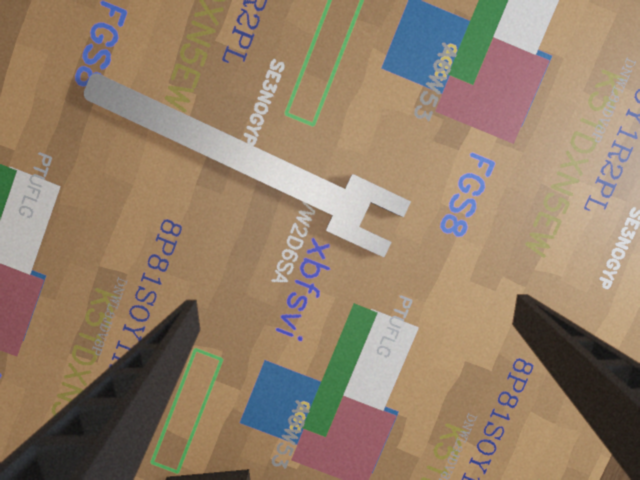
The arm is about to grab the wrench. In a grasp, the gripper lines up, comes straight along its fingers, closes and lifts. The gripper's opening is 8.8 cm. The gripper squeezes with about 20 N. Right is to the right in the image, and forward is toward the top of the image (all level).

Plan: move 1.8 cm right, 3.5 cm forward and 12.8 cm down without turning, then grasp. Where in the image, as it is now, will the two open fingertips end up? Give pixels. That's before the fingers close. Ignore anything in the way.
(292, 197) and (444, 195)

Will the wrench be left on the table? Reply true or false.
true
